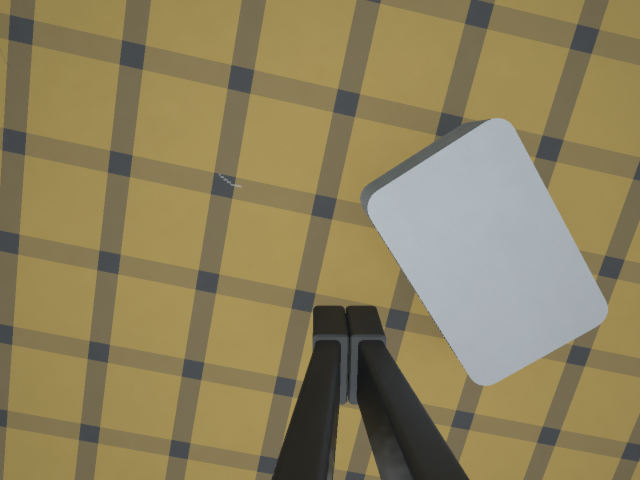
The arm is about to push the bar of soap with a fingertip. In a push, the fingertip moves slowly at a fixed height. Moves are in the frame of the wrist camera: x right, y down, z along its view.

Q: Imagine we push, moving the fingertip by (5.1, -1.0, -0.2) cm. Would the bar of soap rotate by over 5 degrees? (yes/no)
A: yes

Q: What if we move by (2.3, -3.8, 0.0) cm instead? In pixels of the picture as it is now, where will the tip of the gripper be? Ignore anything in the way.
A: (411, 228)

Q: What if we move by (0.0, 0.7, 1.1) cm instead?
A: (342, 347)
